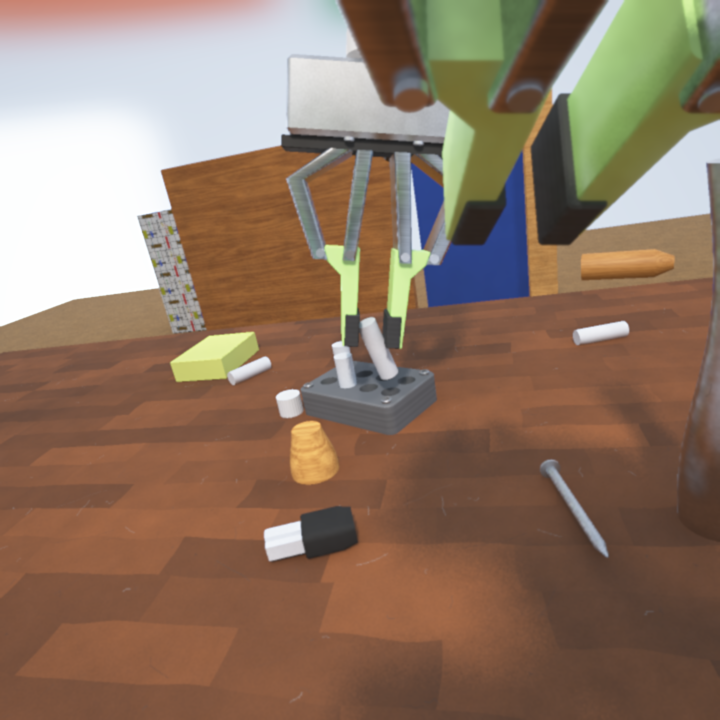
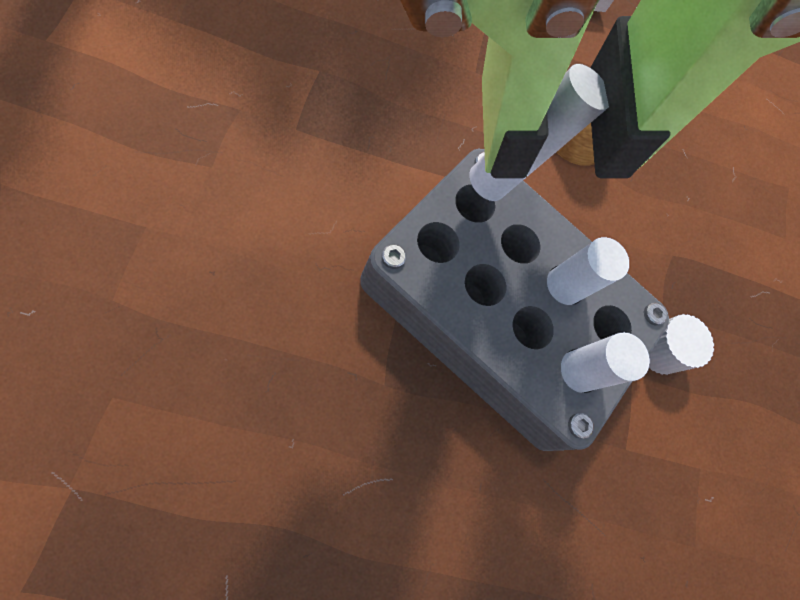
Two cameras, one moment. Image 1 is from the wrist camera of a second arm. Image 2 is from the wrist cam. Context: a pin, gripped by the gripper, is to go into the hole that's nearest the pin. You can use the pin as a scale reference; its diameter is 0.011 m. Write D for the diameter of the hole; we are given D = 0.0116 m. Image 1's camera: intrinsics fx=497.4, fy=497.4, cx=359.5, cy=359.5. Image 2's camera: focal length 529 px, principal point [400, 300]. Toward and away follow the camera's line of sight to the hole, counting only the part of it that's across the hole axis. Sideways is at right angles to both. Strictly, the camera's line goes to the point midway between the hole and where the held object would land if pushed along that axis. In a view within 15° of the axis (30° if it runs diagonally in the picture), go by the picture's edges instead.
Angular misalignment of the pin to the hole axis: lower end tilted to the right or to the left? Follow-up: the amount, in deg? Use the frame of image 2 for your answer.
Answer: Left, 8°

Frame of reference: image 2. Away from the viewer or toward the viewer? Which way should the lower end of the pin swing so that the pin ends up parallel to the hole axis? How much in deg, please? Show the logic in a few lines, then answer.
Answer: Lower end at [487, 182]
30 mm back along its center line: [572, 103]
If it were straight, that would be at [543, 107]
The difference has a component of 24.4 px away from the viewer
At about 3.72 px/mm, that's 24.4 / 3.72 = 6.6 mm
Its upper end leans asin(6.6 / 30) = 13° that way, so its lower end points toward the viewer
=> Away, 13°
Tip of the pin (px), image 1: [389, 374]
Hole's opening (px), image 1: [390, 391]
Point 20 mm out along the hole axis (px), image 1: [385, 360]
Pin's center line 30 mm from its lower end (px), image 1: [369, 330]
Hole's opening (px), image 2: [475, 203]
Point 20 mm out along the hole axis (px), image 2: [505, 164]
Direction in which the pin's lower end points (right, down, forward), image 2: [-0.45, 0.36, 0.82]
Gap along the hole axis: 11.3 mm
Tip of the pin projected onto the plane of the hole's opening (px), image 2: [472, 202]
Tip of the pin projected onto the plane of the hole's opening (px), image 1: [392, 391]
